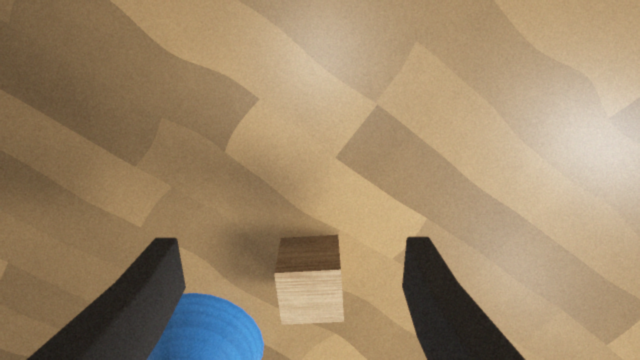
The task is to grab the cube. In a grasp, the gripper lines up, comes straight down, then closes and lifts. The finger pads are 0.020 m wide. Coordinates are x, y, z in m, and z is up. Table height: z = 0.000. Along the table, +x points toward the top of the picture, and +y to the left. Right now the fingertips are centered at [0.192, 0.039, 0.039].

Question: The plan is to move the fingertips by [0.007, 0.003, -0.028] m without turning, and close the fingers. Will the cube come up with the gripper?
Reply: No
